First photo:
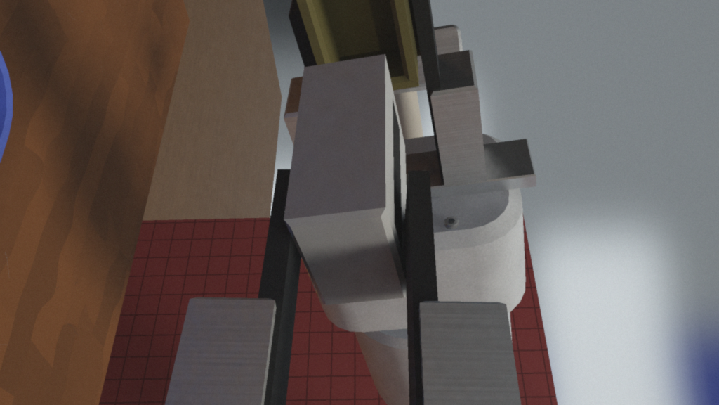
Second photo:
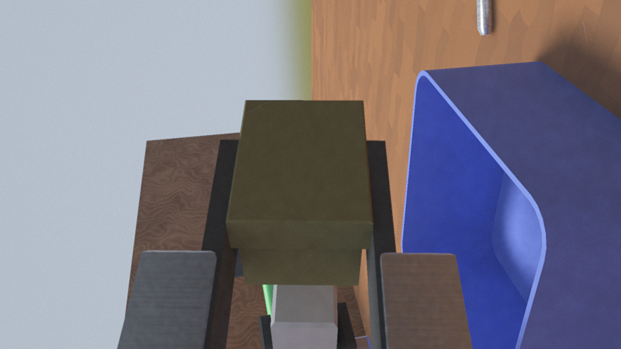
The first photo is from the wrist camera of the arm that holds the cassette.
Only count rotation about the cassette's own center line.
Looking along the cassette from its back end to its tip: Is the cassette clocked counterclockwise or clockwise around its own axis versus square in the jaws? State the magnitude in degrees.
11.5° counterclockwise
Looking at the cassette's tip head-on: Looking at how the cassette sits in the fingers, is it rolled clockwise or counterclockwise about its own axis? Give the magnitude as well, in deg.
11.5° clockwise
